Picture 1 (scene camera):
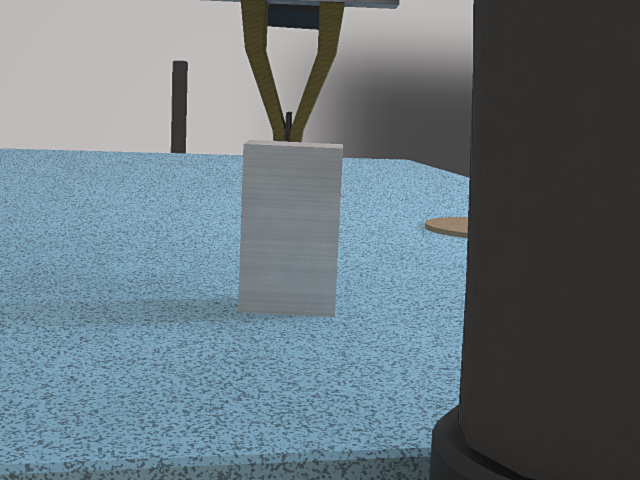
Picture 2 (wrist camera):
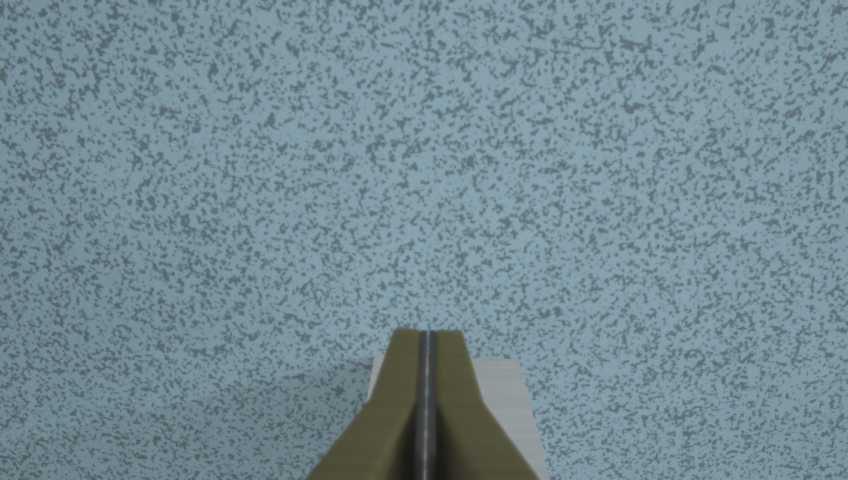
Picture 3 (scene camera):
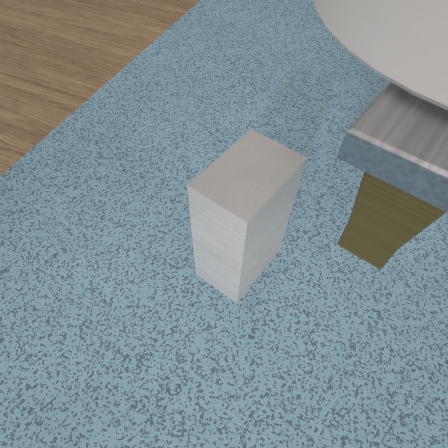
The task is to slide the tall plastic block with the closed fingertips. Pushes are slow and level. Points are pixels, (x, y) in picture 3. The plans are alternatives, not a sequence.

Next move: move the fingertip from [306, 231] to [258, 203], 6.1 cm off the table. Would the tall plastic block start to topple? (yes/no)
yes

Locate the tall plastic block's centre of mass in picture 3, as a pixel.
[243, 224]

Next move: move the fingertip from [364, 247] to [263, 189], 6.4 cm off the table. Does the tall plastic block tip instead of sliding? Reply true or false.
true
